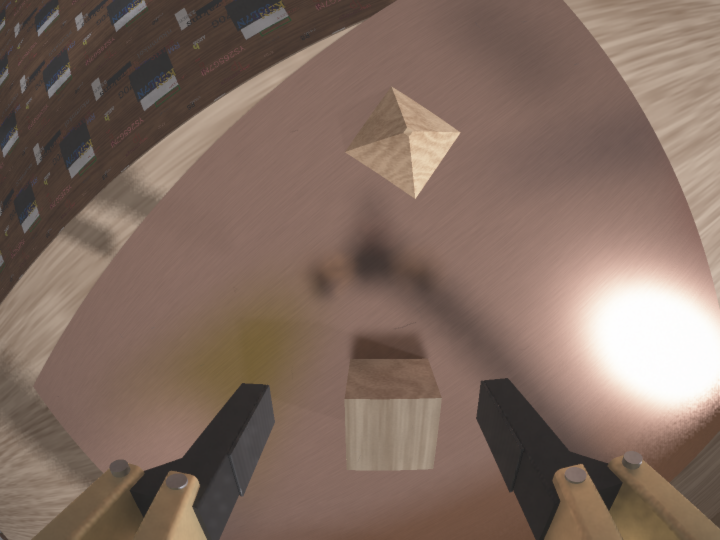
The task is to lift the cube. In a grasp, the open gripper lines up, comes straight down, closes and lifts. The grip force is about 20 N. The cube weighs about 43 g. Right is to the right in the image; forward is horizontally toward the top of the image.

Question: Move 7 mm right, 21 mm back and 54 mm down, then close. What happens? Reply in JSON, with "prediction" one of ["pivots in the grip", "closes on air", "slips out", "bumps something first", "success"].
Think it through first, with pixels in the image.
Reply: Open fingertips: [319, 383] and [456, 379]
Their height above the table: 25 mm
Way in: clear.
The fingers overlap it by 16 mm from their tips.
Width at the pads: 40 mm
Once gripped, the pads press on it head-on.
Weight: about 43 g
Center of mass: [389, 412], 19 mm horizontally from the middle of where it's gripped
The pads can hold that.
Answer: {"prediction": "success"}
